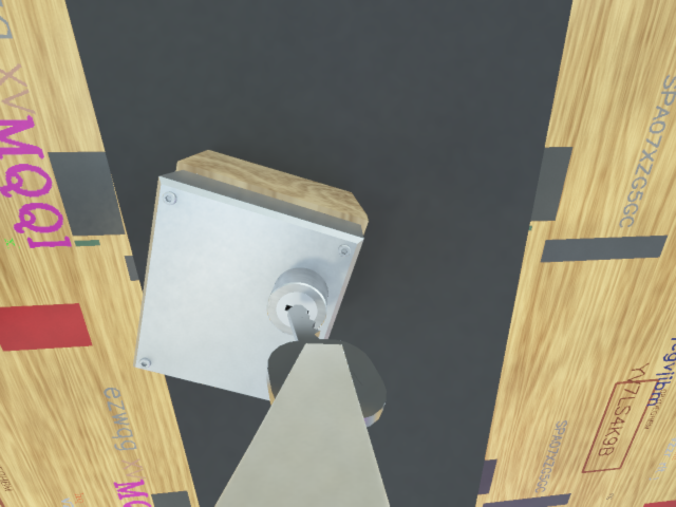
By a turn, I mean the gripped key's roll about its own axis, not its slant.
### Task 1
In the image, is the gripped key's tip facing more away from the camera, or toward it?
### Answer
away
